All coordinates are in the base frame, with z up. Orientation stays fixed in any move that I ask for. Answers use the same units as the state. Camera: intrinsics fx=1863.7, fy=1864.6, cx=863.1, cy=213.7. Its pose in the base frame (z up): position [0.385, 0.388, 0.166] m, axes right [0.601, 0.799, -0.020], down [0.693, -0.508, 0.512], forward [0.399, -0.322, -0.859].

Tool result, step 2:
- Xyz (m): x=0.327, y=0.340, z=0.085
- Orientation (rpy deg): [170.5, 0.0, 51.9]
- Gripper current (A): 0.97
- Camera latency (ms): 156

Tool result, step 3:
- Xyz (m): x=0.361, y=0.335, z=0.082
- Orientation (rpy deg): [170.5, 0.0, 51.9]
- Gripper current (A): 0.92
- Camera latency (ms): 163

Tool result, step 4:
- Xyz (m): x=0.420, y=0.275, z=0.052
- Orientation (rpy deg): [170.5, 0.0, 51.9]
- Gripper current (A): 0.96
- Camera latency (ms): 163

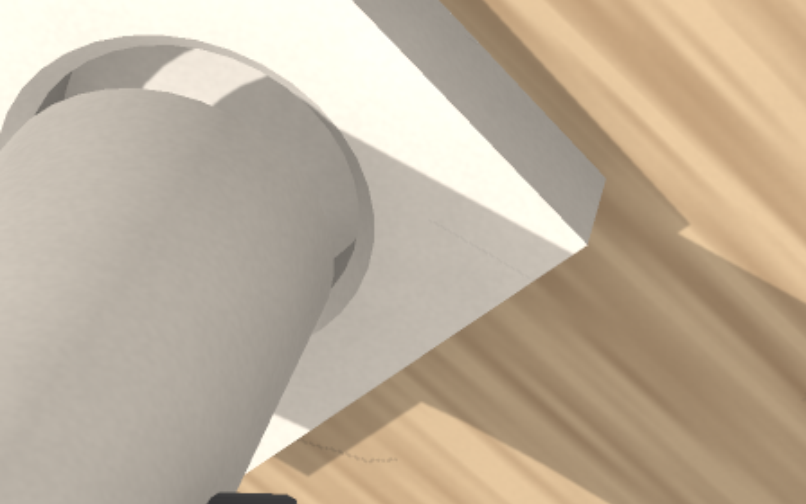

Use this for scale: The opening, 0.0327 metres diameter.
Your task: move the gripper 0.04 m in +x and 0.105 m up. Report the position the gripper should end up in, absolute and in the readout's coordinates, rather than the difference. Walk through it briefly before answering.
Now at x=0.420, y=0.275, z=0.052
Move by x=0.040, y=0.000, z=0.105
x: 0.420 + 0.040 = 0.460
y: 0.275 + 0.000 = 0.275
z: 0.052 + 0.105 = 0.157
So: x=0.460, y=0.275, z=0.157
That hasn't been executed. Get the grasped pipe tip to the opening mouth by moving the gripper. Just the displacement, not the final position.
x=0.000, y=0.000, z=-0.007
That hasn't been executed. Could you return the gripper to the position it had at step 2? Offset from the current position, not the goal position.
x=-0.093, y=0.065, z=0.033
